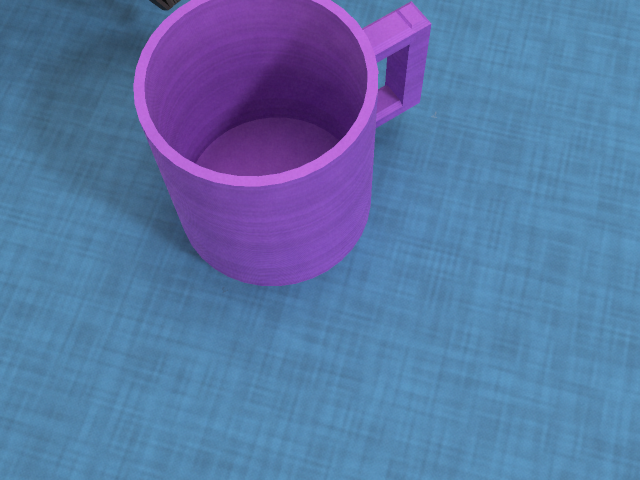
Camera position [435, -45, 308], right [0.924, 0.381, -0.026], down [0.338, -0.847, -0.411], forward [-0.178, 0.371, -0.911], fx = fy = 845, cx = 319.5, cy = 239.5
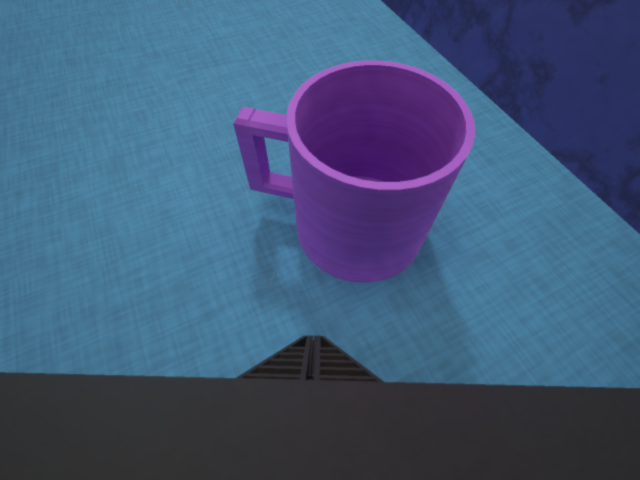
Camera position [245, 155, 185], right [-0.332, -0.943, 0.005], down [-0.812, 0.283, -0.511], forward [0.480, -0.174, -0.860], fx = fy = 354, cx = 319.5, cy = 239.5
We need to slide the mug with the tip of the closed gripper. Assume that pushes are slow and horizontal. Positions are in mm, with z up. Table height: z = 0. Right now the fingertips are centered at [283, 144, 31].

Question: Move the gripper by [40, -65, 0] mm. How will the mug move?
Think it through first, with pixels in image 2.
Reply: The push goes from [313, 341] to [407, 226].
In image 2, it goes mostly up.
The center of mass is at [355, 186]. Projected to the push's height, it's at [354, 191].
The push's line passes right of the center of mass.
Pushing up, right of the center of mass, turns it counterclockwise.
Answer: It slides, and turns counterclockwise by about 25° (seen from above).

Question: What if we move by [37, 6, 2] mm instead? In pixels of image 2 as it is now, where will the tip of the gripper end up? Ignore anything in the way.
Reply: [277, 270]

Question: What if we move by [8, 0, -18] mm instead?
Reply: [308, 334]
